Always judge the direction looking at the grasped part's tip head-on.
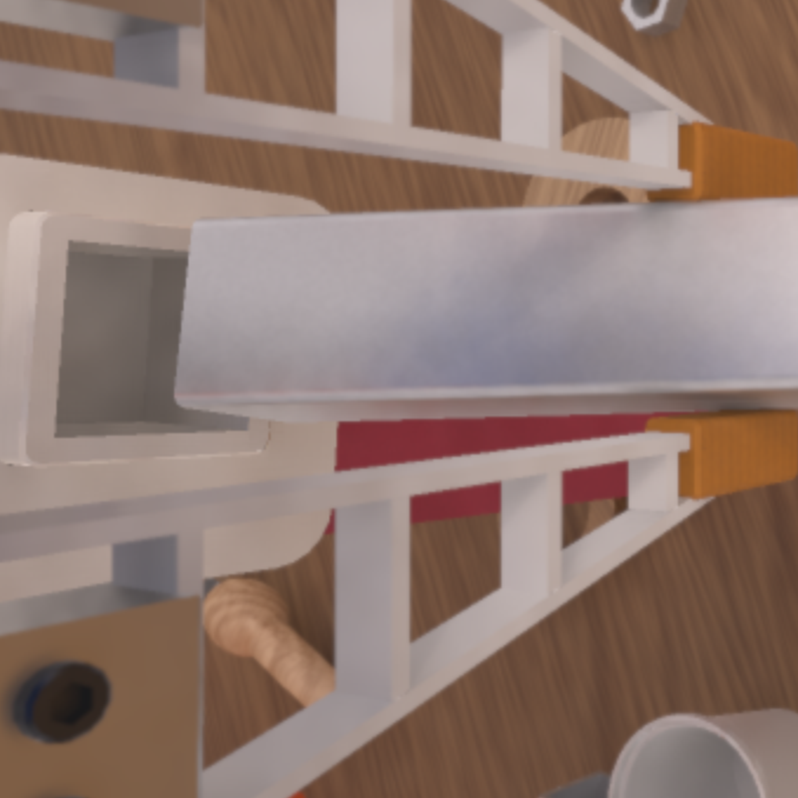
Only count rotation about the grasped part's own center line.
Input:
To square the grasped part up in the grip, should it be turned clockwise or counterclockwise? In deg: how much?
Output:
10 degrees clockwise
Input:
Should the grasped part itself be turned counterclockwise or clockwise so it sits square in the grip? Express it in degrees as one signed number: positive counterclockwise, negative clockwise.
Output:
-10
